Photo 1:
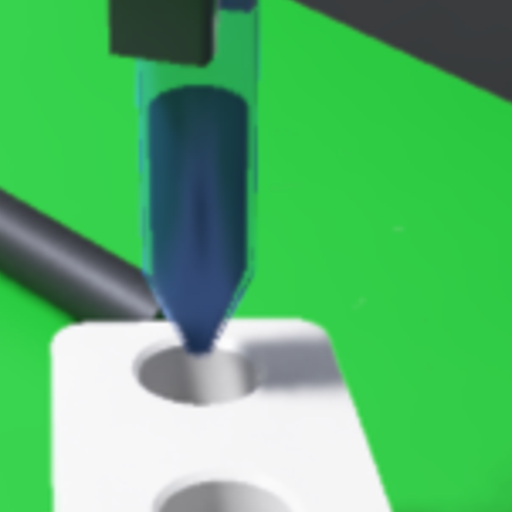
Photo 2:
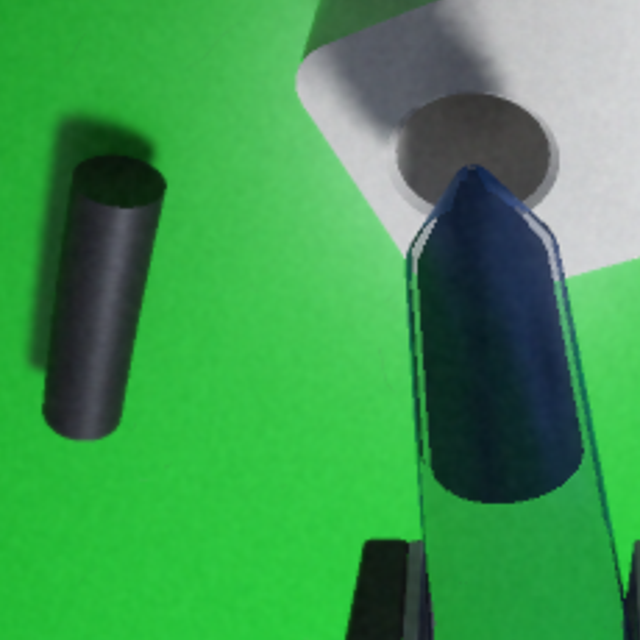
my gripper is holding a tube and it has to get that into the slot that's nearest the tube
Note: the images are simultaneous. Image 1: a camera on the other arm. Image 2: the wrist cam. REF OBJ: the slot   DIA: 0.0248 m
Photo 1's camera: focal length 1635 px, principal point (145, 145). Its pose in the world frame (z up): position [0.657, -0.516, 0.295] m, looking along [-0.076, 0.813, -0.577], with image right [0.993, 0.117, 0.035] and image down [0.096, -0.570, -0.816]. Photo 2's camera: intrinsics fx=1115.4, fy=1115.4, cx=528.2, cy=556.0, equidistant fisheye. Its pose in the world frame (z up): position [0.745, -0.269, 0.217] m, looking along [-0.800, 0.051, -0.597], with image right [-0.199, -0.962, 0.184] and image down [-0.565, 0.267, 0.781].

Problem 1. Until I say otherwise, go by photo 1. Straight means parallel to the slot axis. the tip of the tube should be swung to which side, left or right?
left

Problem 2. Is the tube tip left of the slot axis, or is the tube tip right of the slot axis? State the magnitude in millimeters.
0.0 mm

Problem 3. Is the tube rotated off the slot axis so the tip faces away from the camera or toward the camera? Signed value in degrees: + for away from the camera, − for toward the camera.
6

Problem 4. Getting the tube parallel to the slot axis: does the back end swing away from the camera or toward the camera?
away
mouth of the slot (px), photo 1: (198, 369)
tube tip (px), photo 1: (199, 350)
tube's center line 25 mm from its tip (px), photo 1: (198, 247)
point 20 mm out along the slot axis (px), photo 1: (202, 283)
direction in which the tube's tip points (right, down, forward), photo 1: [0.02, 0.87, 0.50]
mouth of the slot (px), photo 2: (472, 161)
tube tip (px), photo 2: (472, 178)
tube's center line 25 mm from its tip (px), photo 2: (485, 286)
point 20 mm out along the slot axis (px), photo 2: (467, 242)
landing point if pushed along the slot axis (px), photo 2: (473, 161)
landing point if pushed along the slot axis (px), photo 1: (198, 369)

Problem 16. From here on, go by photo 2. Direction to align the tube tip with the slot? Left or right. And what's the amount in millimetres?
left, 0.1 mm
